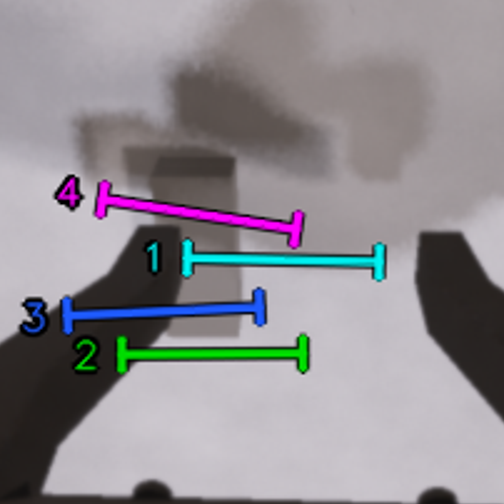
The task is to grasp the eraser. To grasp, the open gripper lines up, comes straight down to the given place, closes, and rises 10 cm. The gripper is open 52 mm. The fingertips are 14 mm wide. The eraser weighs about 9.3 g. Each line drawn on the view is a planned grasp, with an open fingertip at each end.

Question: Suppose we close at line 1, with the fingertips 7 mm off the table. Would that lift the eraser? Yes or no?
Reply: No
